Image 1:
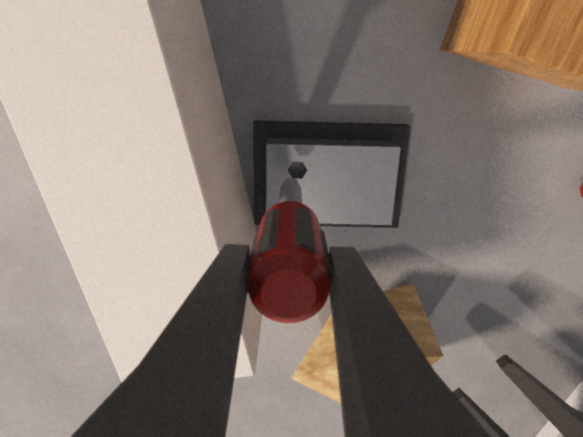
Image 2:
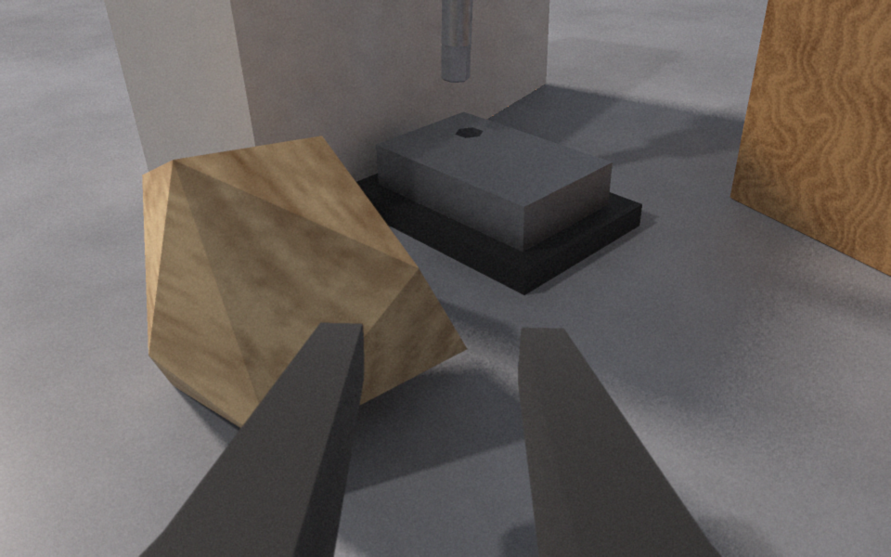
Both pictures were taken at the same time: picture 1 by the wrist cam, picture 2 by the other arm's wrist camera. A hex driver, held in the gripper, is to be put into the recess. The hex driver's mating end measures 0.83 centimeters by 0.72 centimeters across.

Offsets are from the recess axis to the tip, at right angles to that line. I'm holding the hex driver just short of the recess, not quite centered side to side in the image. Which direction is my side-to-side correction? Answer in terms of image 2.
Rightward.
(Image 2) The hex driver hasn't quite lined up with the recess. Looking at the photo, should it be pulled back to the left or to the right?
It should be pulled back to the right.
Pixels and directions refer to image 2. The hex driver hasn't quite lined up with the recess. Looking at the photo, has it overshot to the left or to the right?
It has overshot to the left.
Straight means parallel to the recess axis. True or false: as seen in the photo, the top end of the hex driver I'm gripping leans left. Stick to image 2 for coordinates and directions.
False
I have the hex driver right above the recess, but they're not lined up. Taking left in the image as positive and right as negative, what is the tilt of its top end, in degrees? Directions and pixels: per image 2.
-3°
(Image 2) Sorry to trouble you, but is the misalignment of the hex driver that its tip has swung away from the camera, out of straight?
No
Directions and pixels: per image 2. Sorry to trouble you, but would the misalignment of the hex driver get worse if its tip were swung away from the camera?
No
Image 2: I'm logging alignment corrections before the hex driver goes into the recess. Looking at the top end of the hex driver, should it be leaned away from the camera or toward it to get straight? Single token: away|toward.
toward
